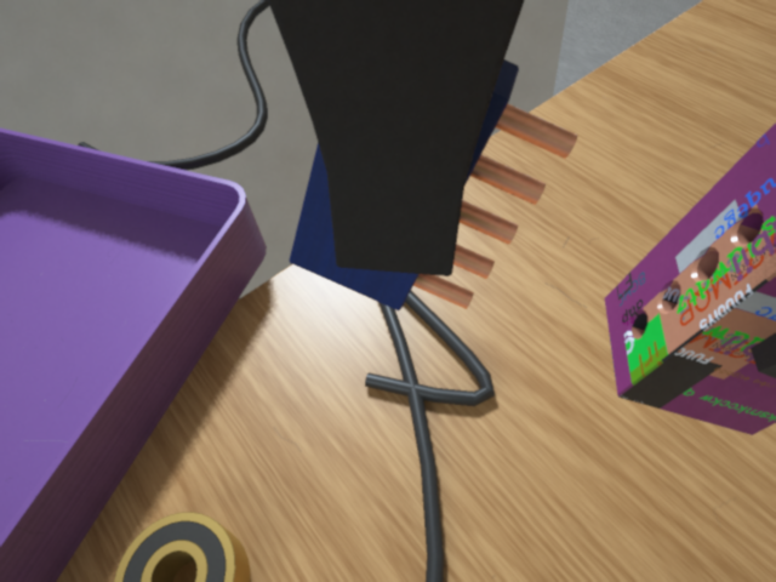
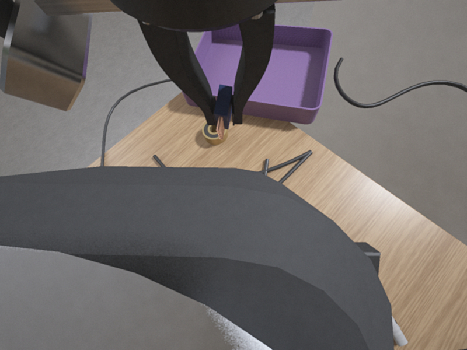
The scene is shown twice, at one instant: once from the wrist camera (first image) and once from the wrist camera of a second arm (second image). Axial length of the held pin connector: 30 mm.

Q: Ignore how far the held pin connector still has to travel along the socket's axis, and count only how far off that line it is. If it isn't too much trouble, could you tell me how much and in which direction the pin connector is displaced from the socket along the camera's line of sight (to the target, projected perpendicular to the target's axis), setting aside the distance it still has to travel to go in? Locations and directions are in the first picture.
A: 3.3 mm away from the camera
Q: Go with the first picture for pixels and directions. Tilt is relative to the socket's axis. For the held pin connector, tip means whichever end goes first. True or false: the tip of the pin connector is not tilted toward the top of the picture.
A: True
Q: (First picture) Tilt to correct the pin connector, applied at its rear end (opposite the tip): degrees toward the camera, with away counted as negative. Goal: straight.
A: 7°
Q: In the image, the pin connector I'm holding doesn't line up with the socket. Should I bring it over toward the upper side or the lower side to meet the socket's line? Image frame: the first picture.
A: upper
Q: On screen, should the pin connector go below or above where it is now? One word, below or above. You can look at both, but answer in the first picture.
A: above
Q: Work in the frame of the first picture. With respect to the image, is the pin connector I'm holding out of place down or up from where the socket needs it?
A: down
